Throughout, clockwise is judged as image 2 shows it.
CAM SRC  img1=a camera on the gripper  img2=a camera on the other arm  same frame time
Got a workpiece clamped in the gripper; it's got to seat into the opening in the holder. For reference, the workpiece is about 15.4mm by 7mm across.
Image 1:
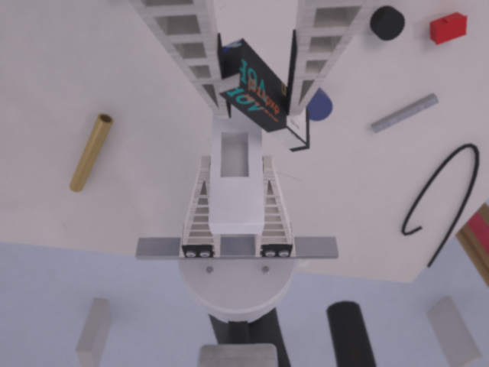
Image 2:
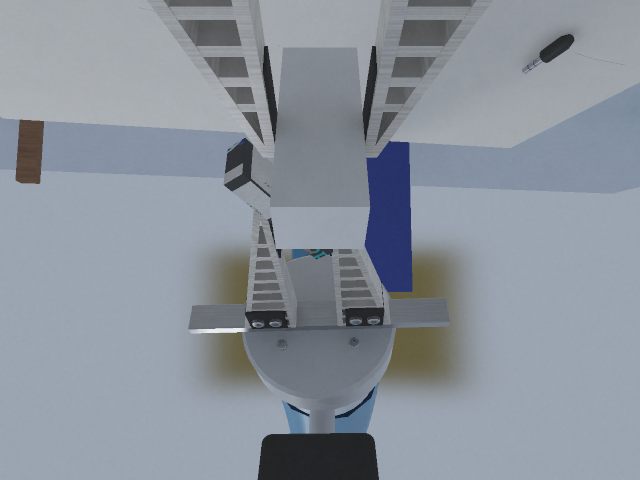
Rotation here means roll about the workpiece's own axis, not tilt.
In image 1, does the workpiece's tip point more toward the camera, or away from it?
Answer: away
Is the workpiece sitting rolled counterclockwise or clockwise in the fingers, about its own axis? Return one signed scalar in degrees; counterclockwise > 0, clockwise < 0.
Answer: 4
